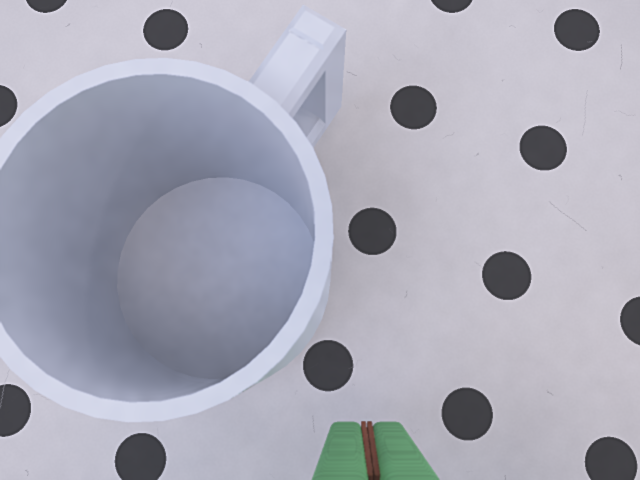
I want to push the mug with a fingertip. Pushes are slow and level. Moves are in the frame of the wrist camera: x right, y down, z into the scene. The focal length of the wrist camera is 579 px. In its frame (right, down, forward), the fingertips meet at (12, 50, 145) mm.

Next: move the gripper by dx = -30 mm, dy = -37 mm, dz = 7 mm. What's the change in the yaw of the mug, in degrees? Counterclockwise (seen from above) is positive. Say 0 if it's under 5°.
0
